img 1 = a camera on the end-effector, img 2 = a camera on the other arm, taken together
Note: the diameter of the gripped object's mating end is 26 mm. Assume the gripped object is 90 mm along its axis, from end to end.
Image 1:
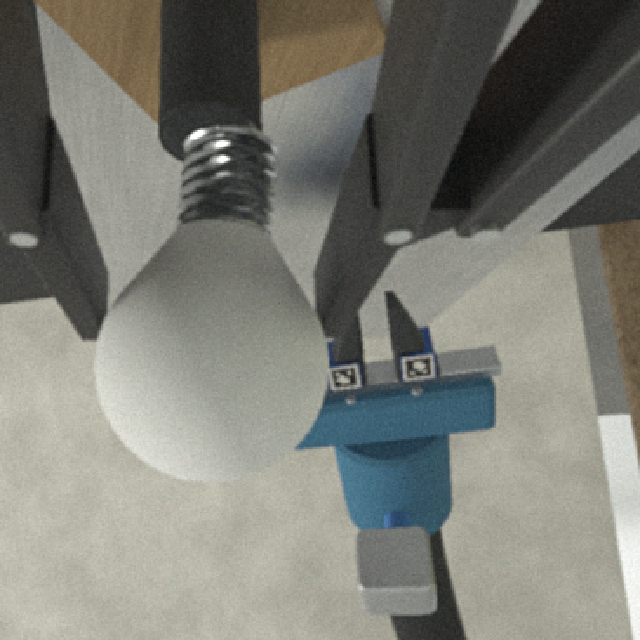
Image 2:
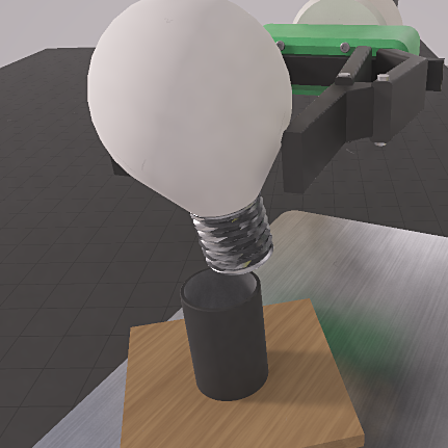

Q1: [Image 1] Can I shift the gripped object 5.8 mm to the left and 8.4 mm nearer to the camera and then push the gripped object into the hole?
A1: No. That move goes the wrong way. Tilt the gripped object's tail end 6° to the right and 8° nearer to the camera, pivoting on its leading end. Move the gripped object 5.8 mm to the left and 8.4 mm further from the camera. Then guide it straight in.

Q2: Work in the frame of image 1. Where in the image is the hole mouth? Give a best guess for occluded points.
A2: (210, 136)

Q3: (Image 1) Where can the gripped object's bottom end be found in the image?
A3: (231, 146)

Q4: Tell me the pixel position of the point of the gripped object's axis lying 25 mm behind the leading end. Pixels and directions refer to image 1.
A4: (223, 236)

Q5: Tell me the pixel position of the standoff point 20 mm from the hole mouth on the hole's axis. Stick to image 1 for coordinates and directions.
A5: (210, 198)

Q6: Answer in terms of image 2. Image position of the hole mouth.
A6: (220, 286)

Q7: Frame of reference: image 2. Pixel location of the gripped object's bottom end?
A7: (241, 254)

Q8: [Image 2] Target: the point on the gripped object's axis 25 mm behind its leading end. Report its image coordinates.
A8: (223, 197)

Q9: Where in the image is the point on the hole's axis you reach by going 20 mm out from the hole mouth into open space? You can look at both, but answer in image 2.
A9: (213, 239)

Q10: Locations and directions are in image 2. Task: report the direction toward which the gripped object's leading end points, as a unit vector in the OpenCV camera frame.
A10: [0.16, 0.79, 0.60]

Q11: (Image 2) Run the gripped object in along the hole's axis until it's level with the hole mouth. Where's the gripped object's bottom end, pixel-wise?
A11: (243, 276)

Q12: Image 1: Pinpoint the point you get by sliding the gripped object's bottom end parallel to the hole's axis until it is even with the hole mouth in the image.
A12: (230, 116)

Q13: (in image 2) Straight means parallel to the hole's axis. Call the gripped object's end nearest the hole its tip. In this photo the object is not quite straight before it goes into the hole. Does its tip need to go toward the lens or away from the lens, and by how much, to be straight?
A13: Toward the lens, 5°

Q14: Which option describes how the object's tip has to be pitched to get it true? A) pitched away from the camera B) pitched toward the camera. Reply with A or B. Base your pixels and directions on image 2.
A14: B
